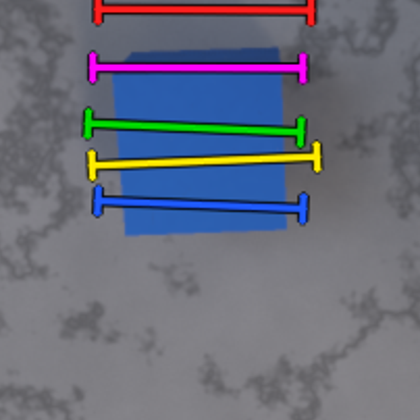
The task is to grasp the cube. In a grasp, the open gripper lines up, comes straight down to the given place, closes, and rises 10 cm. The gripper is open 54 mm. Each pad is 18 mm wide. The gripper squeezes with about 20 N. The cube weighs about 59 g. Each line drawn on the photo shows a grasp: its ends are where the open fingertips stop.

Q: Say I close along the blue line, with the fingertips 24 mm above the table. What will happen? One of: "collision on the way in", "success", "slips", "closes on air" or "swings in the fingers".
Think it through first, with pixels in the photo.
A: Open fingertips: (97, 200) and (303, 208)
Way in: clear.
The fingers overlap it by 16 mm from their tips.
Width at the pads: 40 mm
Once gripped, the pads press on it head-on.
Weight: about 59 g
Center of mass: (205, 136), 17 mm horizontally from the middle of where it's gripped
The pads can hold that.
Answer: success
